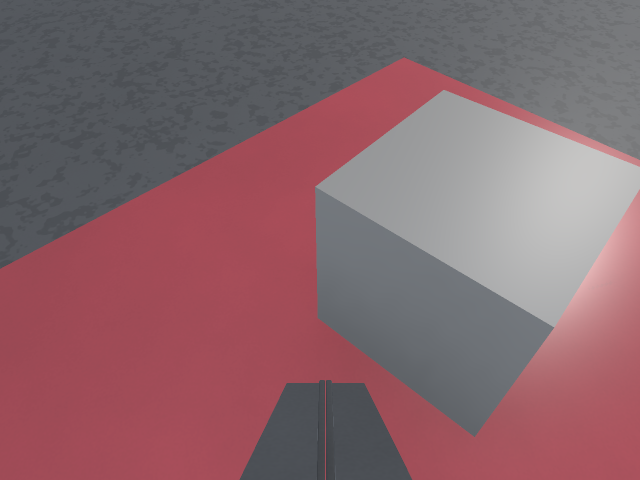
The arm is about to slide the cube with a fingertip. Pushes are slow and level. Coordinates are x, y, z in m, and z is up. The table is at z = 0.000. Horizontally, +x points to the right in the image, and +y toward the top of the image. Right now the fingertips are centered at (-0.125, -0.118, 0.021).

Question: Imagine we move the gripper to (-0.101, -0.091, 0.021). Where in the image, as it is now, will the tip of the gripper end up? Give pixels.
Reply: (417, 312)

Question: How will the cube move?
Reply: It slides along with almost no turn.

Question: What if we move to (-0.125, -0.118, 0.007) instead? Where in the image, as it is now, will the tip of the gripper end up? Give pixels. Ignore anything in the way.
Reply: (325, 440)

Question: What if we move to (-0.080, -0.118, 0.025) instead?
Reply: (535, 411)

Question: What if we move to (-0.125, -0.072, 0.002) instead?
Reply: (324, 293)
